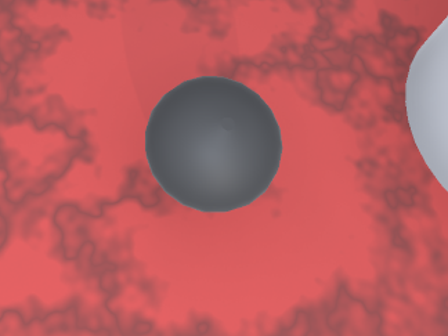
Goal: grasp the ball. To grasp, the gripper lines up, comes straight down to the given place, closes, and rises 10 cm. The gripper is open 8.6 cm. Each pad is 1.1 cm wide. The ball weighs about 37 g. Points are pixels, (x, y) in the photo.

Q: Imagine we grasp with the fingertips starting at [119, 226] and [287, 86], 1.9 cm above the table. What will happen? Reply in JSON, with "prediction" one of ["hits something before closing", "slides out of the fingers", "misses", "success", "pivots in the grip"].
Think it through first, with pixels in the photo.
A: Way in: clear.
The fingers overlap it by 3.0 cm from their tips.
Width at the pads: 4.8 cm
Once gripped, the pads press on it head-on.
Weight: about 37 g
Center of mass: [211, 142], 0.2 cm horizontally from the middle of where it's gripped
The pads can hold that.
Answer: {"prediction": "success"}
